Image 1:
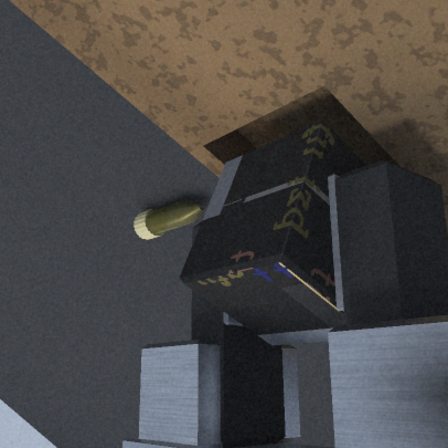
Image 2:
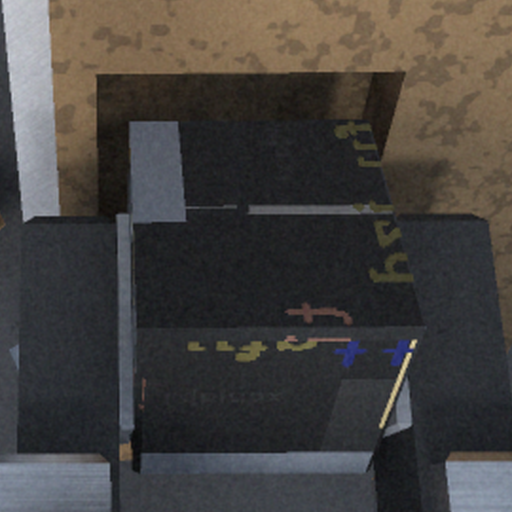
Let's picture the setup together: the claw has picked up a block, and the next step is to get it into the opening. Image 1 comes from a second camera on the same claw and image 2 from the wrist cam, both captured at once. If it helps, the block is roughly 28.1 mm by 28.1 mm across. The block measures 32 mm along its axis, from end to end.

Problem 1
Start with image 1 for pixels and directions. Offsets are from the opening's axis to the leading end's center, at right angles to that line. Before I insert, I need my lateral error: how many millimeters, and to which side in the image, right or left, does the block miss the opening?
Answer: 0.9 mm, right
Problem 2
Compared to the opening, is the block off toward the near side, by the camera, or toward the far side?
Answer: Toward the far side, 0.8 mm.
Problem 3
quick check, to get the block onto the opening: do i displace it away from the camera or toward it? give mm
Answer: toward the camera, 0.8 mm
